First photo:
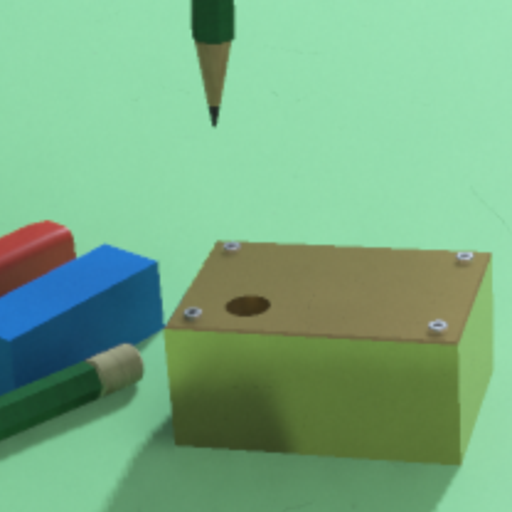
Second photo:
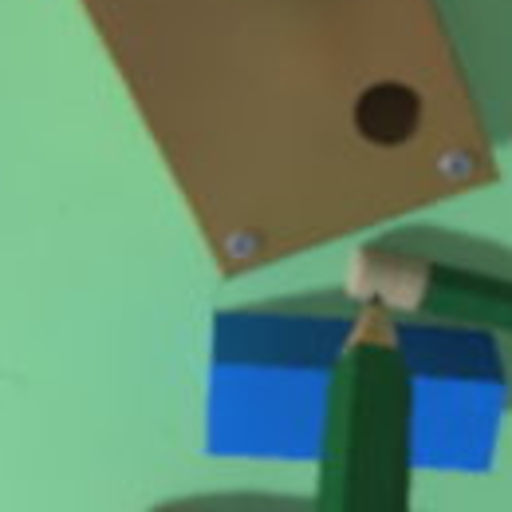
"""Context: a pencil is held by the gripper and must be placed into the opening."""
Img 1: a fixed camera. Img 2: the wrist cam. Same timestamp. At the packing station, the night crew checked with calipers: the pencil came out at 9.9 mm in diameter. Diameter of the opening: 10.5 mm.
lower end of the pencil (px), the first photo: (214, 126)
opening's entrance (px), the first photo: (247, 306)
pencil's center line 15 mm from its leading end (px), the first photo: (213, 60)
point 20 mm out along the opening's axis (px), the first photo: (241, 226)
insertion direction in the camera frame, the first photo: [0.09, 0.85, 0.51]
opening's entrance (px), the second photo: (389, 114)
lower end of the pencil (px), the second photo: (376, 295)
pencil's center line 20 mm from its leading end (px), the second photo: (371, 375)
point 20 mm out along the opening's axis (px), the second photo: (400, 167)
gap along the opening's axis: 41 mm
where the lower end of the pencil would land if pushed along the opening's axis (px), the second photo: (357, 169)
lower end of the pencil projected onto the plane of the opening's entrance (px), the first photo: (227, 289)
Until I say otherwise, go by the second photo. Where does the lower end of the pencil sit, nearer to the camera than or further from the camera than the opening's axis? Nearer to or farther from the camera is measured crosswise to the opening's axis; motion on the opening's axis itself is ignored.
further
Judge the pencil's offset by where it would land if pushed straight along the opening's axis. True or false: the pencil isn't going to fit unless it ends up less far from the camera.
True
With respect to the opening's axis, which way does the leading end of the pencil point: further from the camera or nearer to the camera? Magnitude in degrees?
further, 1°
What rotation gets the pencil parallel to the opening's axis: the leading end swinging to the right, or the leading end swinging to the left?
left
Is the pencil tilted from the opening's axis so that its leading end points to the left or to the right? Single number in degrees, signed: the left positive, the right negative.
-6
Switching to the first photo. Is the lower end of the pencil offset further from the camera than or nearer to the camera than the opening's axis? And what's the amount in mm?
further, 9 mm
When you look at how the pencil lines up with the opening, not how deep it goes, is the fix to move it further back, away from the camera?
No
